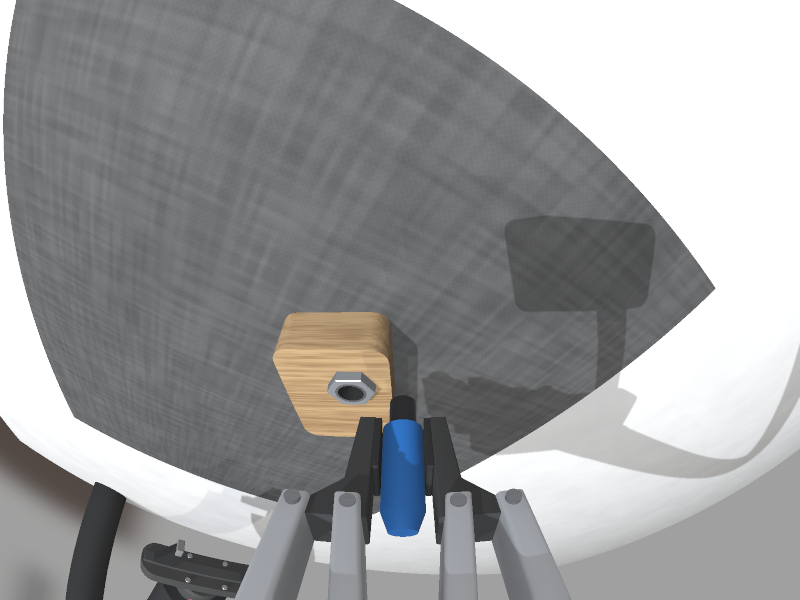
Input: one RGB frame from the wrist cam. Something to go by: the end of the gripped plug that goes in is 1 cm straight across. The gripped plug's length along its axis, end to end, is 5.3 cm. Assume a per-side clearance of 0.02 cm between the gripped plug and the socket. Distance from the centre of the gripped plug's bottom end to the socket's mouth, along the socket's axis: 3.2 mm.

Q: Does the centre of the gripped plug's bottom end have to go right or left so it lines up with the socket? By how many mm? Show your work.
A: Tip at (402, 400), socket at (350, 393)
Gap along the axis ≈ 3.2 mm
Pushed straight in, it lands at (403, 393)
Its miss has a component of 52.2 px right
Scale that way ≈ 2.53 px/mm
Offset = 52.2 / 2.53 = 20.6 mm
So: Left, 20.6 mm
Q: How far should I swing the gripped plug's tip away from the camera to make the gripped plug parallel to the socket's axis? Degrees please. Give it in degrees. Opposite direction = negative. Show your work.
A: Tip at (402, 400)
50 mm back along its center line: (402, 523)
If it were straight, that would be at (401, 526)
The difference has a component of 2.7 px toward the camera
At about 0.75 px/mm, that's 2.7 / 0.75 = 3.6 mm
Its tail end leans asin(3.6 / 50) = 4° that way, so its tip points away from the camera
So: -4
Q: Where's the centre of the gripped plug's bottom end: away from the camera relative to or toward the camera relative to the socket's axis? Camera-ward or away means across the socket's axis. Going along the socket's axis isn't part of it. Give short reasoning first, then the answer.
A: Tip at (402, 400), socket at (350, 393)
Gap along the axis ≈ 3.2 mm
Pushed straight in, it lands at (403, 393)
Its miss has a component of 3.7 px toward the camera
Scale that way ≈ 1.4 px/mm
Offset = 3.7 / 1.4 = 2.6 mm
So: Toward
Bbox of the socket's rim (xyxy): [337, 385, 363, 400]
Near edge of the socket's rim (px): (350, 385)
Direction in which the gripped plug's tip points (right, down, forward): [0.00, -0.59, 0.81]
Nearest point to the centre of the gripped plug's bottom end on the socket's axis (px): (350, 400)
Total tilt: 4 degrees
